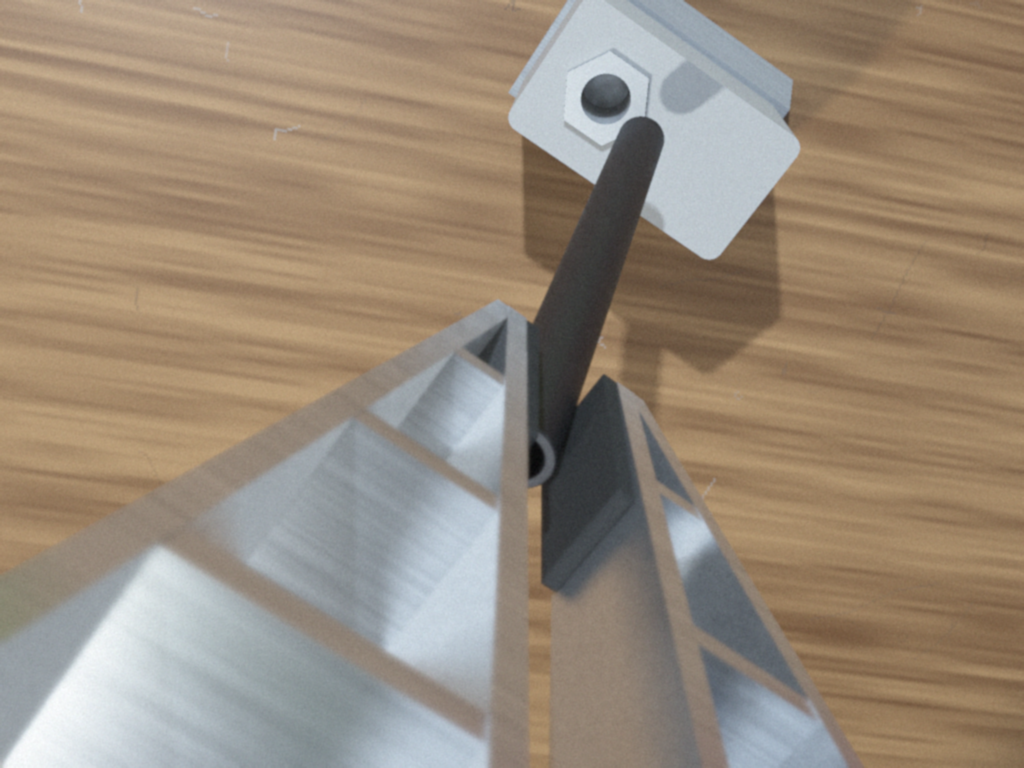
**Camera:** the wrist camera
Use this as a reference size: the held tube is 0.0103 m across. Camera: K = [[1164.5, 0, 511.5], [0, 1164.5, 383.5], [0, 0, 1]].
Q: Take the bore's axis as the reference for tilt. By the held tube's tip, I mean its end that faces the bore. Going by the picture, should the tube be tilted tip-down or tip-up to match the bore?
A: tip-down
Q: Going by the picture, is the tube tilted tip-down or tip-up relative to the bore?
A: tip-up
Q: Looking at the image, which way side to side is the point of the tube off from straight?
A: Right
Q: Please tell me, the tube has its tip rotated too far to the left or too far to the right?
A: Too far to the right.
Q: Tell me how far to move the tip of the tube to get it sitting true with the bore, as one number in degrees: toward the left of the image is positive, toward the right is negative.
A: 8.1°
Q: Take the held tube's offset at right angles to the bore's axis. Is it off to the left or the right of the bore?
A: right
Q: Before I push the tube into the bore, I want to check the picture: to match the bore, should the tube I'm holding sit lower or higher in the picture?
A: higher
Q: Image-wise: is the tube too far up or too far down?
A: Too far down
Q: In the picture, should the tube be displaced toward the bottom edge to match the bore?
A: No
